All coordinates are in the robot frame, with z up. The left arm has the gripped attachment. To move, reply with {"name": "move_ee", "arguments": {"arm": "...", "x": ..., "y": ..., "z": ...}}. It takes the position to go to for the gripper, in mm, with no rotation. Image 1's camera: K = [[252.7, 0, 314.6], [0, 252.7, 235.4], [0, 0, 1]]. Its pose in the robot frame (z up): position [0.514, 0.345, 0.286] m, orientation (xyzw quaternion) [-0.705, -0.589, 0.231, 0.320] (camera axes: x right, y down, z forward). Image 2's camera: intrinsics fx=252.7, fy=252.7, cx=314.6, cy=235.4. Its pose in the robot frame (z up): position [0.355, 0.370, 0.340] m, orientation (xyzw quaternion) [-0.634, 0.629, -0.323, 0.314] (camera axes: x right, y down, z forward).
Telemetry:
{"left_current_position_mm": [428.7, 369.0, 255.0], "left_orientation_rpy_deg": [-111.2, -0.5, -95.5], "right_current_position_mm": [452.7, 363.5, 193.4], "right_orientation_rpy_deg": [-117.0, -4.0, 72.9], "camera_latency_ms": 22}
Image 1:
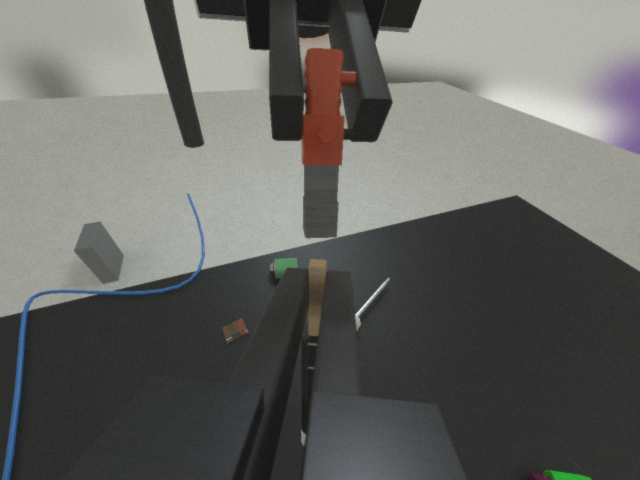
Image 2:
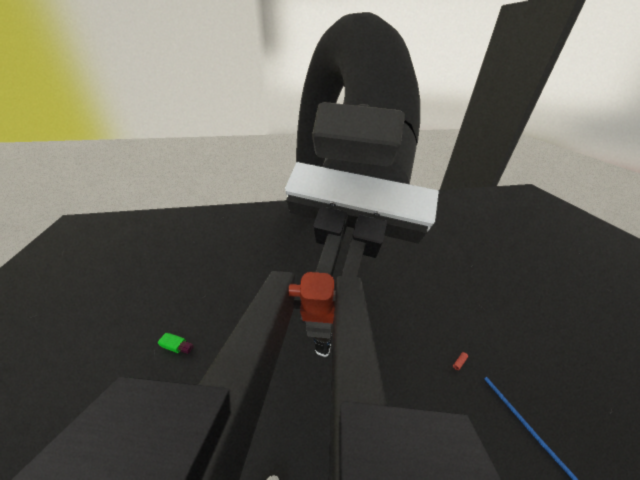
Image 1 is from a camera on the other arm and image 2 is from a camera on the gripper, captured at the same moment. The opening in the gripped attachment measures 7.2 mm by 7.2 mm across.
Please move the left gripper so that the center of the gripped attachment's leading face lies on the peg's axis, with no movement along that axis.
{"name": "move_ee", "arguments": {"arm": "left", "x": 434.0, "y": 367.5, "z": 257.1}}

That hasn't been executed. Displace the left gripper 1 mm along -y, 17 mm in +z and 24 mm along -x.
{"name": "move_ee", "arguments": {"arm": "left", "x": 404.7, "y": 368.0, "z": 272.0}}
